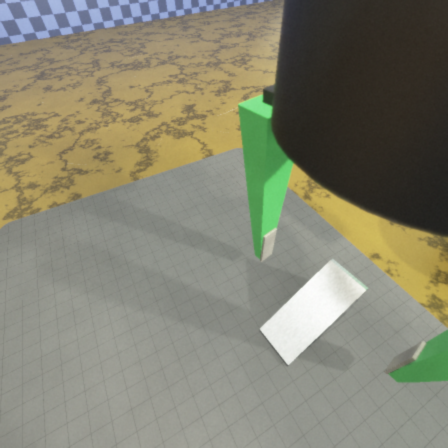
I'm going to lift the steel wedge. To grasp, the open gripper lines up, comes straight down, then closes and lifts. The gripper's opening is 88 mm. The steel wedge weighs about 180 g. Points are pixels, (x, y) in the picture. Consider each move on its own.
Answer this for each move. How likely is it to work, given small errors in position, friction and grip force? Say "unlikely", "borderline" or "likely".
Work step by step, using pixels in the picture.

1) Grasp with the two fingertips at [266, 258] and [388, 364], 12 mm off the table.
Way in: clear.
The fingers overlap it by 14 mm from their tips.
Width at the pads: 24 mm
Once gripped, the pads press on it head-on.
Weight: about 180 g
Center of mass: [317, 306], 2 mm horizontally from the middle of where it's gripped
The pads can hold that.
Answer: likely

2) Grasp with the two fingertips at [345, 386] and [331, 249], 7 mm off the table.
Way in: clear.
The fingers overlap it by 23 mm from their tips.
They meet a corner or a slope.
That's too steep for friction to hold.
Answer: unlikely

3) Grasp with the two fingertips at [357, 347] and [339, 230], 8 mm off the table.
Way in: clear.
The fingers overlap it by 23 mm from their tips.
They only catch its edge, so the first finger pushes it aside.
Answer: unlikely

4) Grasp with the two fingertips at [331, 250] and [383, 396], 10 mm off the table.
Way in: clear.
The fingers overlap it by 21 mm from their tips.
They meet a corner or a slope.
That's too steep for friction to hold.
Answer: unlikely

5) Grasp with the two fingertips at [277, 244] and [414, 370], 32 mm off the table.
Way in: clear.
Between the pads: nothing. They close 7 mm short of it.
Answer: unlikely
